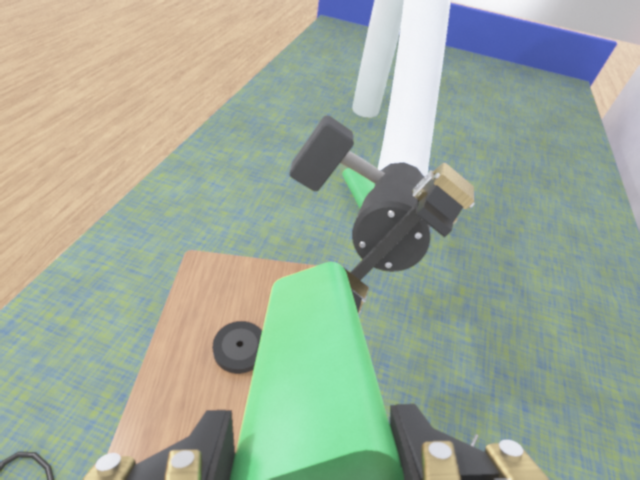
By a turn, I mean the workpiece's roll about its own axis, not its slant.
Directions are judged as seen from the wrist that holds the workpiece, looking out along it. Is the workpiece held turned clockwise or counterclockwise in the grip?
counterclockwise
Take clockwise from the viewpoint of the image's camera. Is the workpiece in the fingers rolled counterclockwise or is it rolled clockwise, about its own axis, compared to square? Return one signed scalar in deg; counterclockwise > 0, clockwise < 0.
19
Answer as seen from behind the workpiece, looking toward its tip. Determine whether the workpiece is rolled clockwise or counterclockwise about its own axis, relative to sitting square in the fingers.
counterclockwise
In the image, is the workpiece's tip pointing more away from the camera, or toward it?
away
